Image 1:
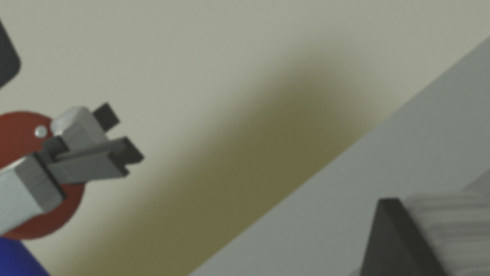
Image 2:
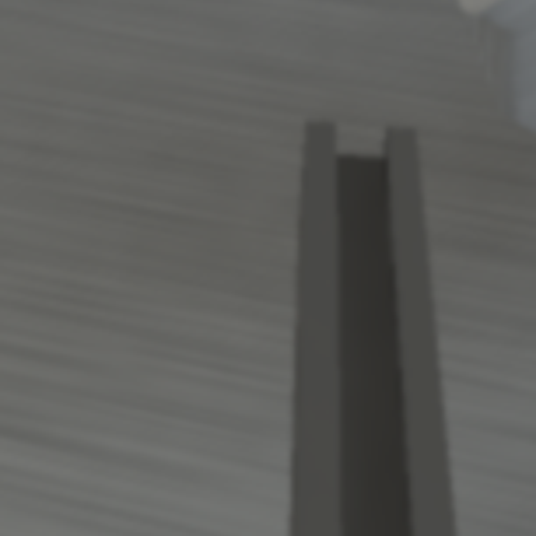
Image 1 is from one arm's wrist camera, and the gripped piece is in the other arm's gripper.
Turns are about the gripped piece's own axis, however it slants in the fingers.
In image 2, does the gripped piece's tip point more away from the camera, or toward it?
Away
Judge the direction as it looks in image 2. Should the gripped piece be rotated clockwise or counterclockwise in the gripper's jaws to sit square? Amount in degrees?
7.4° counterclockwise
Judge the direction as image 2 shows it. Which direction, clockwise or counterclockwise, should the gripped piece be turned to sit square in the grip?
Counterclockwise
